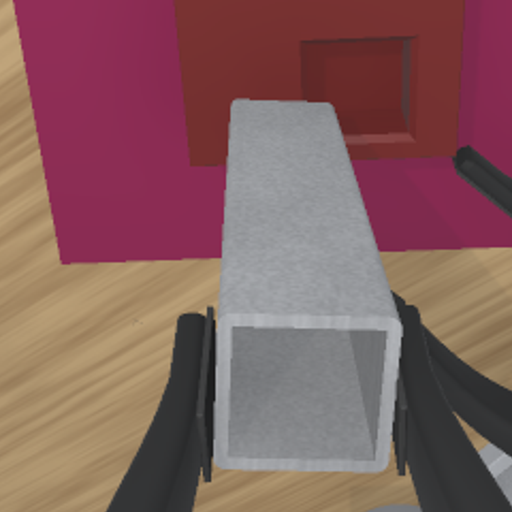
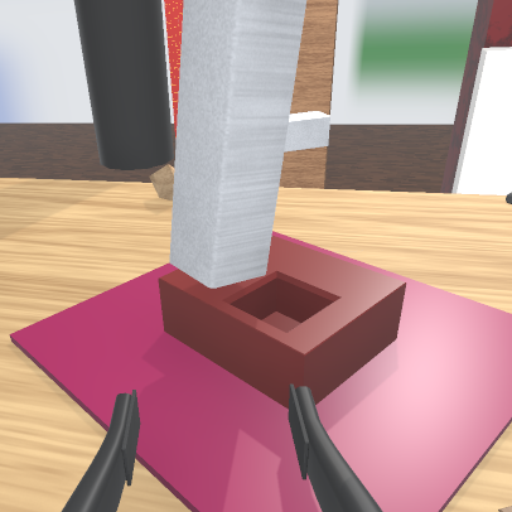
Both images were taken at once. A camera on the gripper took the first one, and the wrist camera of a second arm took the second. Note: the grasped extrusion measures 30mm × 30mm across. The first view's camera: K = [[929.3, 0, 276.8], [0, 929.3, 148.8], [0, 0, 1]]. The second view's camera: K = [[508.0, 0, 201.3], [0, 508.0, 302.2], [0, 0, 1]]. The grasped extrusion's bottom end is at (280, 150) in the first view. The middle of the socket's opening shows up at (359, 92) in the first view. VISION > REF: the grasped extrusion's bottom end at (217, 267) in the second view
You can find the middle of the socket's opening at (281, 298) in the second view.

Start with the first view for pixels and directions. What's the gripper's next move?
Swing the grasped extrusion's tail end 2.4 deg to the left and 8.8 deg away from the viewer, pivoting on its tip. Turn it 5.2 deg anticlockwise, as seen from its tail end. Shift the grasped extrusion 0.025 m to the right and 0.011 m toward the viewer. Then guide it straight in.
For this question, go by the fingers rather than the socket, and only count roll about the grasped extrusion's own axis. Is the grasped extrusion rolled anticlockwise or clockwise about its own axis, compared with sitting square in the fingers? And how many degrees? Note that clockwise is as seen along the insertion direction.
Clockwise, 5.1 deg
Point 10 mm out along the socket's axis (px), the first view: (362, 106)
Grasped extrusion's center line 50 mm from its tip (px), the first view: (287, 216)
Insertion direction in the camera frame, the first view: [-0.01, -0.47, 0.88]
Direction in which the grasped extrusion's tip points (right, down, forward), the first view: [-0.03, -0.32, 0.95]
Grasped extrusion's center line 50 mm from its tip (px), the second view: (229, 144)
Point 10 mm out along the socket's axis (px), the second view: (281, 277)
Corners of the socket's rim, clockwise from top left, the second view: (228, 300), (277, 273), (334, 297), (286, 328)
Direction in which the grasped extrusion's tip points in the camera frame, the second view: [-0.08, 0.89, 0.45]
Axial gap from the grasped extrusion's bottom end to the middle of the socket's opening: 0.011 m
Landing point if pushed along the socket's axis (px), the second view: (218, 290)
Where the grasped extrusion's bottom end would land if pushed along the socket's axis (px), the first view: (280, 133)
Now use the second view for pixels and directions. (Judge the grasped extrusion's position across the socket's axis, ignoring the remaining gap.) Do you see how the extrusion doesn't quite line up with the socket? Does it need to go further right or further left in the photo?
It needs to go further right.
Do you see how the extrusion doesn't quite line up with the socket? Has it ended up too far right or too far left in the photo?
It's ended up too far left.
